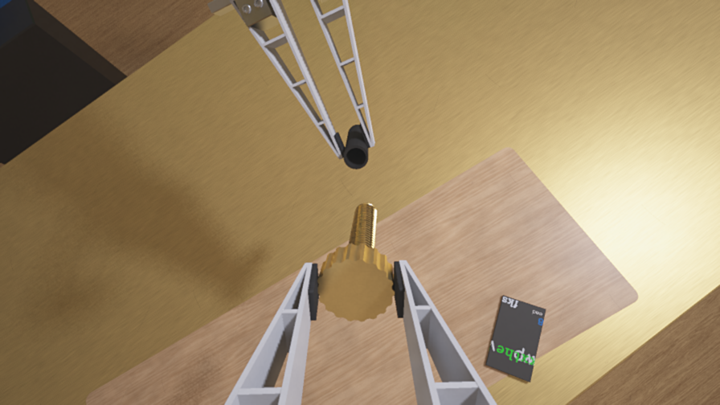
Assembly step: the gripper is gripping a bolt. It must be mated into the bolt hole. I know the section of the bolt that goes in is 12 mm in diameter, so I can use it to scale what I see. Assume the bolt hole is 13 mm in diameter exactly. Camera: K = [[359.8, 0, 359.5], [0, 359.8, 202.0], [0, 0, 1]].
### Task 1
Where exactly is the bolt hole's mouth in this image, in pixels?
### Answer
[355, 157]
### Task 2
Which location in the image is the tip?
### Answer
[365, 212]
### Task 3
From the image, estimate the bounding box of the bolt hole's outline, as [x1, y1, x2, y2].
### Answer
[346, 147, 365, 166]
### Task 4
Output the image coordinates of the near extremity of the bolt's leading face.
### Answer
[366, 202]
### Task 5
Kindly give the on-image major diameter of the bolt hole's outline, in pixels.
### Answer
20
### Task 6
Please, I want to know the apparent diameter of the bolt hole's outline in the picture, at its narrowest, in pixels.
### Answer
19
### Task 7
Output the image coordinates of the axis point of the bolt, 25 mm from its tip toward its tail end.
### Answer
[362, 236]
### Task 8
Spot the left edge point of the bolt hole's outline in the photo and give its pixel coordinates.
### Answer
[346, 157]
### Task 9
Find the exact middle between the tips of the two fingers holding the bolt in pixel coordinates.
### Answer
[356, 275]
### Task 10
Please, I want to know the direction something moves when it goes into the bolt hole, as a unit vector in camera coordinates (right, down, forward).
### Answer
[0.02, -0.43, 0.90]
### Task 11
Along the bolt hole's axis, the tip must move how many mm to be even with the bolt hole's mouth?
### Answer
54.4 mm
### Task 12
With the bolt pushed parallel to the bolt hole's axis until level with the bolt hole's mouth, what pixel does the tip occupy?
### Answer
[366, 174]
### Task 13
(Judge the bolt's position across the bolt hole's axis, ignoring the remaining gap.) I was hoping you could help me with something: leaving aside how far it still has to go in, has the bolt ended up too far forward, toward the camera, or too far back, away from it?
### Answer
back
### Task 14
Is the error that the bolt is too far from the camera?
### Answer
Yes
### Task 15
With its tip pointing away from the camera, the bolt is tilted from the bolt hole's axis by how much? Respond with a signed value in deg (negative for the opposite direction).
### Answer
0
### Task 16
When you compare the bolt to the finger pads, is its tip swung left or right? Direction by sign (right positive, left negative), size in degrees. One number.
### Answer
+6
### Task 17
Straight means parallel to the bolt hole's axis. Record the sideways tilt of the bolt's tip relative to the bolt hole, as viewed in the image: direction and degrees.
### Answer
Right, 3°
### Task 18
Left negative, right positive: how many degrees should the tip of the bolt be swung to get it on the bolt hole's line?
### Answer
-3°
